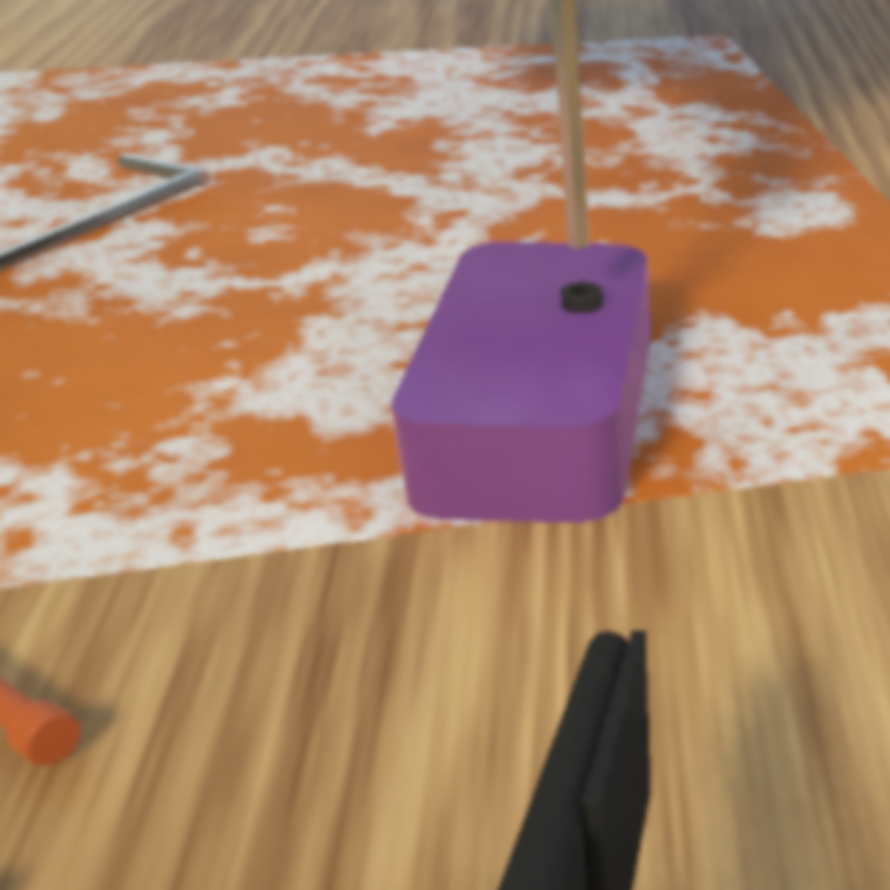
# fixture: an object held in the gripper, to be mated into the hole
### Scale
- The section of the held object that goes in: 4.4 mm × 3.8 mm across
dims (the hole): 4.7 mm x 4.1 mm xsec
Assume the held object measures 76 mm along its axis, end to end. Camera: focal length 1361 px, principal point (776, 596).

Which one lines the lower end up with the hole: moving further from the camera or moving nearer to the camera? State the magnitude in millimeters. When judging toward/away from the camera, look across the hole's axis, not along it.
further, 0.1 mm
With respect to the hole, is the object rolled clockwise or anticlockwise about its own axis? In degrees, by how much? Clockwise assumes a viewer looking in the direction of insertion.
Can't tell exactly from this view: somewhere between 16° clockwise and 40° anticlockwise. I'd look again from closer, or from another side.
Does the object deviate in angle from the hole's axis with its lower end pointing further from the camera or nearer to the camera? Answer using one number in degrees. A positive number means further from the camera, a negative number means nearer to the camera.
0
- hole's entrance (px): (581, 290)
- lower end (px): (578, 245)
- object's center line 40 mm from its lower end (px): (564, 19)
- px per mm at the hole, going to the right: 5.3
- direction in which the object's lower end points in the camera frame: [-0.03, 0.80, 0.60]
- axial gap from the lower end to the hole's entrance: 9.0 mm
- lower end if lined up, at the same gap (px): (578, 245)
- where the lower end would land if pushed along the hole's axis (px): (581, 290)
